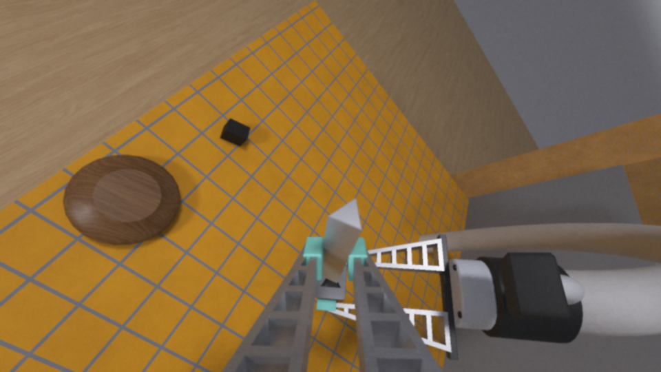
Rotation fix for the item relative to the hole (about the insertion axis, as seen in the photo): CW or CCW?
CCW

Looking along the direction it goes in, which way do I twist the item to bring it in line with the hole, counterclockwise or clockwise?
Twist it 18° counterclockwise.

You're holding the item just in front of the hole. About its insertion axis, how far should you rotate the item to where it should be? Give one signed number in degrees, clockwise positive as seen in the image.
-18°

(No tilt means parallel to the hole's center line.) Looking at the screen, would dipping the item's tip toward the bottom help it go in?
No

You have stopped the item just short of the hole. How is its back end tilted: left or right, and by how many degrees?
Right, 5°

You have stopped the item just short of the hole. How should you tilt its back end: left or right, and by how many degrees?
Left, 5°
